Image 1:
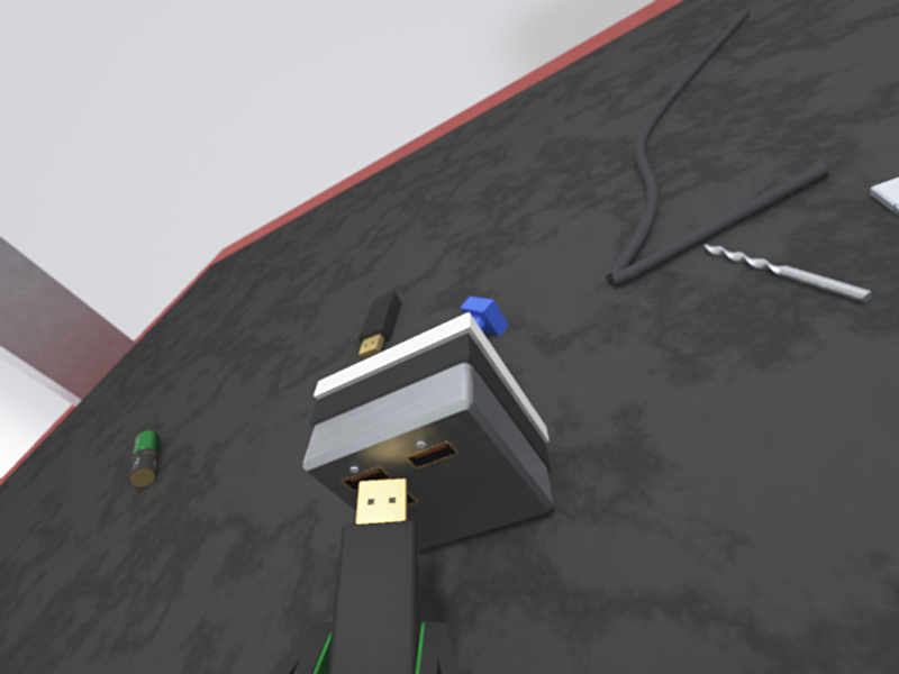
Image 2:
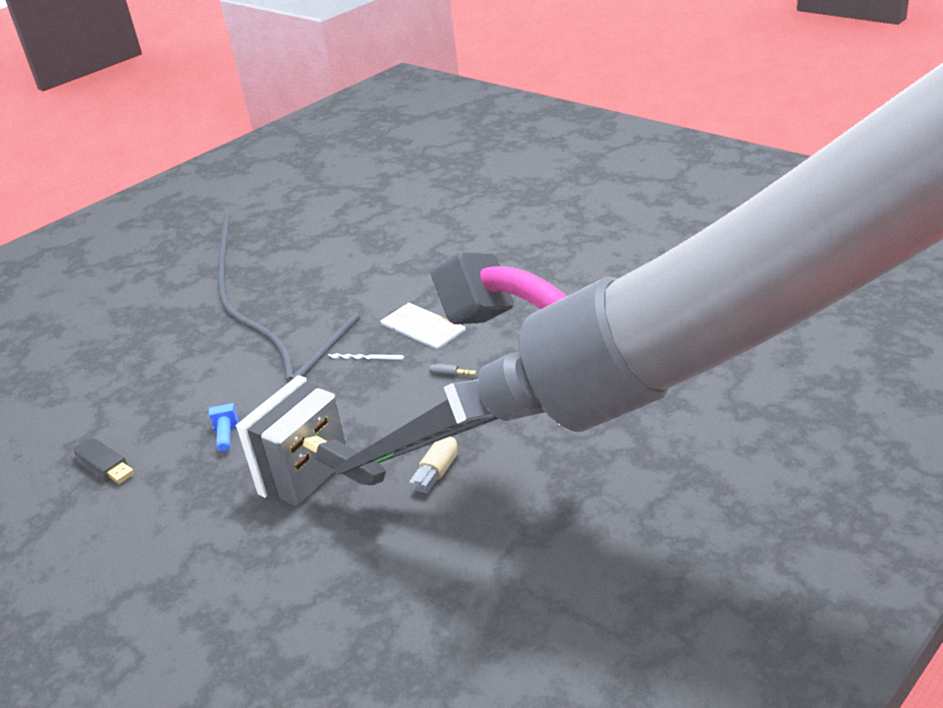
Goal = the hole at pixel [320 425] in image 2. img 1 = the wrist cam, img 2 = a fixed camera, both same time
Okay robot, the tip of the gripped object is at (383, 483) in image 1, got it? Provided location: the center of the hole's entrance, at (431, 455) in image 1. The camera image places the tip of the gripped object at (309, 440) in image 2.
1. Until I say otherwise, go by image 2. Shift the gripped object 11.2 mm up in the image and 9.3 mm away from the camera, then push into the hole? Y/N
No. Tilt the gripped object's rear end 5 deg up in the image and 7 deg towards the camera, pivoting on its tip. Turn it 30 deg counterclockwise, as seen from its rear end. Then make that move, and slide it straight in.

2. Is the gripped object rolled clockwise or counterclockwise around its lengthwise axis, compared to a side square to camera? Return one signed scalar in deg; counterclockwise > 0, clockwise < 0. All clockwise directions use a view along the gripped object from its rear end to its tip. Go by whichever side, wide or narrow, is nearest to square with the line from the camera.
+26

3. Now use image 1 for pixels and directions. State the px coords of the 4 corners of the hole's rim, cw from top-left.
(407, 457), (447, 442), (456, 453), (416, 467)

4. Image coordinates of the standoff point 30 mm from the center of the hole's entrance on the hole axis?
(425, 574)

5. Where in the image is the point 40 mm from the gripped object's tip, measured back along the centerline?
(375, 671)

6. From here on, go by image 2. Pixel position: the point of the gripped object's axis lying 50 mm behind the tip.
(373, 475)

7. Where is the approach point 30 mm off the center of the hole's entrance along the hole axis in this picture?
(357, 440)

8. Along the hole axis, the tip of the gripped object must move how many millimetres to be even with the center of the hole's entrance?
3.7 mm

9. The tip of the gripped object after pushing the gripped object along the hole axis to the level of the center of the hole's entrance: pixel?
(305, 438)

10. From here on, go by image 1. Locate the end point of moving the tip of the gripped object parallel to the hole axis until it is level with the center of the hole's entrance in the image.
(385, 471)

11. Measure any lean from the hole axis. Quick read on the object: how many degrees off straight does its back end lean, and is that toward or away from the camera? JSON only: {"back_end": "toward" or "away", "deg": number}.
{"back_end": "away", "deg": 7}

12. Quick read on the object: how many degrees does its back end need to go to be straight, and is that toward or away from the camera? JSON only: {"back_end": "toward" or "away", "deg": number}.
{"back_end": "toward", "deg": 7}
